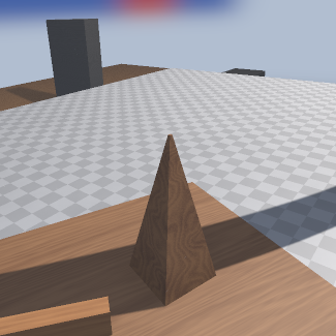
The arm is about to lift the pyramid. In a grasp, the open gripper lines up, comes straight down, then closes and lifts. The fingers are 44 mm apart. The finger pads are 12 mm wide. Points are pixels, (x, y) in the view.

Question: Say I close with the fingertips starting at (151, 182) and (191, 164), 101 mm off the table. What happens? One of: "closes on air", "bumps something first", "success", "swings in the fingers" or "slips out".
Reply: success
